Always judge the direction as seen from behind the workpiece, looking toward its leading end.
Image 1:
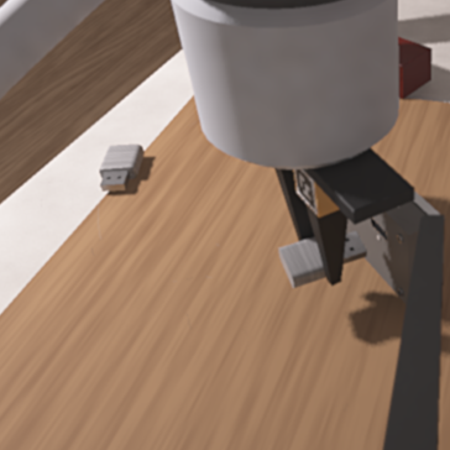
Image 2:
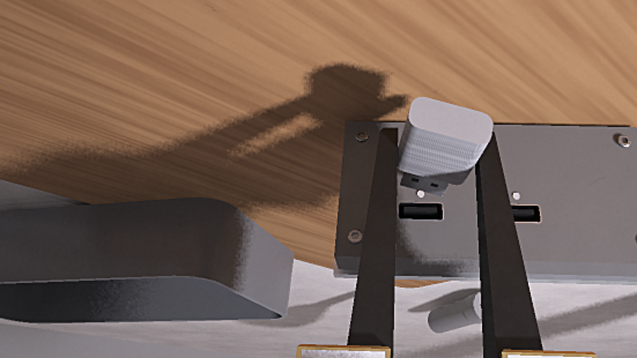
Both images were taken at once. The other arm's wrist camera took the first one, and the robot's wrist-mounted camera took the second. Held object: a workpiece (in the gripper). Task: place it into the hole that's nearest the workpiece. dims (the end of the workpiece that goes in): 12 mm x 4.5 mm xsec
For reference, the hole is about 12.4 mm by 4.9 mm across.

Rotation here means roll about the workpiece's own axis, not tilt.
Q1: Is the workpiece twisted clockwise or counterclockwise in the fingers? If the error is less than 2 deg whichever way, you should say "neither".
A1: Clockwise
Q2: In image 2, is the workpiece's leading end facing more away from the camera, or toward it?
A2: Away
